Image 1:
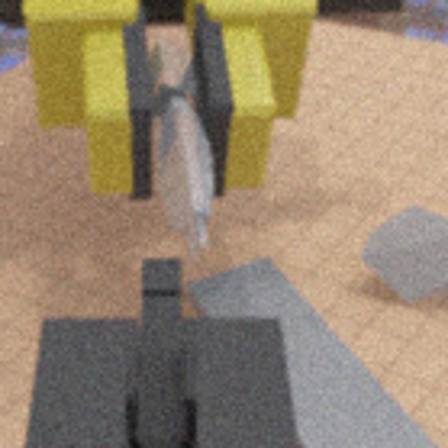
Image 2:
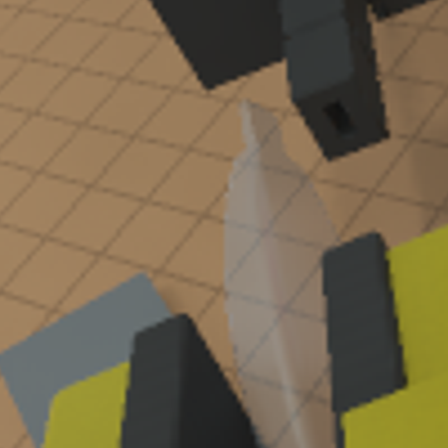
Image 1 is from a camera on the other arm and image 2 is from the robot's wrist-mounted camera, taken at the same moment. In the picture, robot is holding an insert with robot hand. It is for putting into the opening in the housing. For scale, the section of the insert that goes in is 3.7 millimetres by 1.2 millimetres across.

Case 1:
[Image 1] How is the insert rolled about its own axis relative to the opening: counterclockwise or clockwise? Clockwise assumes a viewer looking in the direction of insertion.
counterclockwise

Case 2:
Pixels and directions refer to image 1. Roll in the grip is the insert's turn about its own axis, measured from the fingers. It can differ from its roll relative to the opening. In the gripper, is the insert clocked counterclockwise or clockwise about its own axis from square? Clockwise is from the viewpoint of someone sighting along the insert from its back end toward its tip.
counterclockwise

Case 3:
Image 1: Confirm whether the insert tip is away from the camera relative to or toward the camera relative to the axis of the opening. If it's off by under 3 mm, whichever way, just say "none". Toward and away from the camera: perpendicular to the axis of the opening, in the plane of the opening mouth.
toward

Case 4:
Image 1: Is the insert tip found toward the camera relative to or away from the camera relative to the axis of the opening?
toward

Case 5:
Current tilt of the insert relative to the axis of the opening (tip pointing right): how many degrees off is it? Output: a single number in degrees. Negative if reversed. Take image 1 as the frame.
4

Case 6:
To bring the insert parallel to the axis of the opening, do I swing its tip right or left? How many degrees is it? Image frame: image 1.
left, 4°
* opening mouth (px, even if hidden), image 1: (161, 278)
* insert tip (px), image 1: (199, 253)
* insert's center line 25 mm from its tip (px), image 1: (185, 176)
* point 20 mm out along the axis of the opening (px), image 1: (162, 212)
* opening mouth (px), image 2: (340, 120)
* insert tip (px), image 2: (258, 111)
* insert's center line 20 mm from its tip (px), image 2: (286, 254)
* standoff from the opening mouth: 0.0005 m
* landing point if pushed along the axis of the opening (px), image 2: (257, 108)
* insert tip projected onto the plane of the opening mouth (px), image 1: (199, 254)
